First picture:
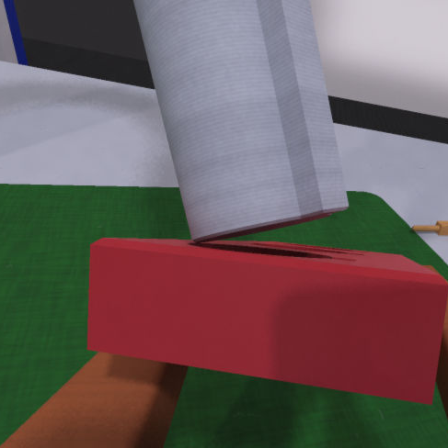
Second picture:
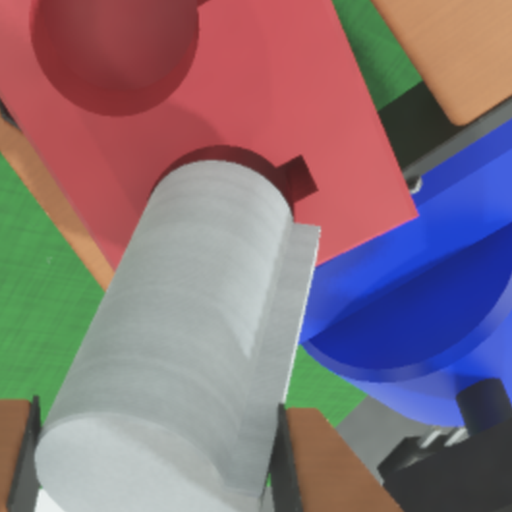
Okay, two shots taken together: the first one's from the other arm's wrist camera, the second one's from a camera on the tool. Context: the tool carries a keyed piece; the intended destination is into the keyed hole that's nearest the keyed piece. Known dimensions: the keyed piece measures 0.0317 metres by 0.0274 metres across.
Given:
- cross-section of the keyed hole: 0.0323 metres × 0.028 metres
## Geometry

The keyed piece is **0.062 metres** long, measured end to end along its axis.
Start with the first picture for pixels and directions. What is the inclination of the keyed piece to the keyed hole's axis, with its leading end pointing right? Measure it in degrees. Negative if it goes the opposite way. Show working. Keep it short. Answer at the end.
Leading end at (264, 229)
30 mm back along its center line: (228, 68)
If it were straight, that would be at (278, 66)
The difference has a component of 49.4 px left
At about 5.52 px/mm, that's 49.4 / 5.52 = 8.9 mm
Its tail end leans asin(8.9 / 30) = 17° that way, so its leading end points right
=> +17
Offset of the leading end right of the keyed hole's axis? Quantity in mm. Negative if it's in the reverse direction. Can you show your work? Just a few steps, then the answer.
Leading end at (264, 229), keyed hole at (262, 250)
Gap along the axis ≈ 4.1 mm
Pushed straight in, it lands at (262, 250)
Its miss has a component of 0.3 px right
Scale that way ≈ 5.17 px/mm
Offset = 0.3 / 5.17 = 0.1 mm
=> +0.1
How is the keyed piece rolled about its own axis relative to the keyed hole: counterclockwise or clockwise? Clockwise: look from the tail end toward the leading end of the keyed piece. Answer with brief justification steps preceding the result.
Across its leading end, its midline runs from (208, 238) to (307, 221)
Matched to the keyed hole, that would run from (241, 230) to (280, 228)
So it's rolled about 31° clockwise
=> Clockwise
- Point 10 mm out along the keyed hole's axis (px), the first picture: (266, 198)
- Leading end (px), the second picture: (219, 227)
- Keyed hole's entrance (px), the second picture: (219, 220)
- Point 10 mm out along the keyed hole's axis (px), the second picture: (221, 242)
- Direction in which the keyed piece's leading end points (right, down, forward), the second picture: [0.25, -0.72, 0.65]
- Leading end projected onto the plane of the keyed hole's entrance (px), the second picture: (218, 218)
